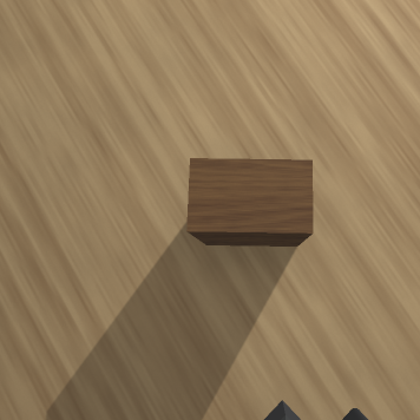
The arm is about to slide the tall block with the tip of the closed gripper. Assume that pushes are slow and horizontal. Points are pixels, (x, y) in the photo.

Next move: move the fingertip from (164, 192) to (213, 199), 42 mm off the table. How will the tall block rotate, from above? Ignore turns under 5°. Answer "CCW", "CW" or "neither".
neither
